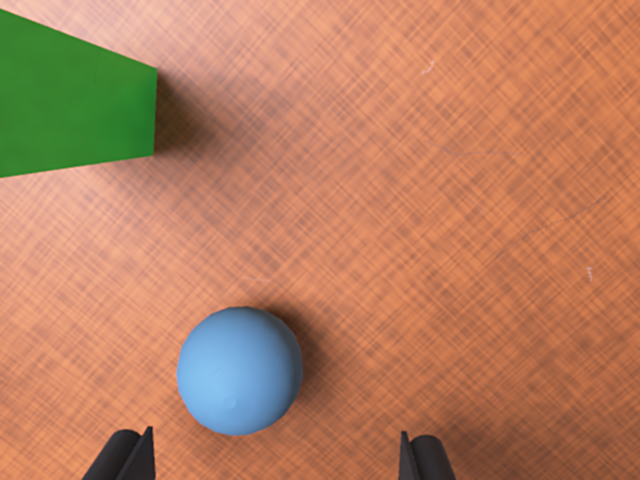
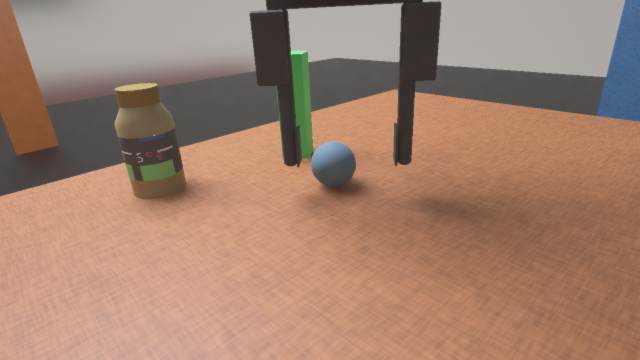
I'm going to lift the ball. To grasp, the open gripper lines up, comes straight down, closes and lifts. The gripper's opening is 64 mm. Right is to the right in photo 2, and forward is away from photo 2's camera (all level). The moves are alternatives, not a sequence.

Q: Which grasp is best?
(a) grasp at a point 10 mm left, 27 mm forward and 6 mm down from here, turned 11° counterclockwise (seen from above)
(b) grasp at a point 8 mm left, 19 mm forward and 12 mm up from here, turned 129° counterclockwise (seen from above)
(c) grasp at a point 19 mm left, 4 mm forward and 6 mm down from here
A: (a)

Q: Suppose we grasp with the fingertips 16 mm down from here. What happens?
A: A finger catches its edge, and pushes it aside.

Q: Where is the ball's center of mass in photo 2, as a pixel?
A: (333, 164)

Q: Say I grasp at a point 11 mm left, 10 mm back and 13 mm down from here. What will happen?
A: The fingers miss it, and close on air.

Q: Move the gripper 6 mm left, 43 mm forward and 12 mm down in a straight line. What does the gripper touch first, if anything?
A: Nothing

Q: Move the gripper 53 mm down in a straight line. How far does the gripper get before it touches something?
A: About 27 mm

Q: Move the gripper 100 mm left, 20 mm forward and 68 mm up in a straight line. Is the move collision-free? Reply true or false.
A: true
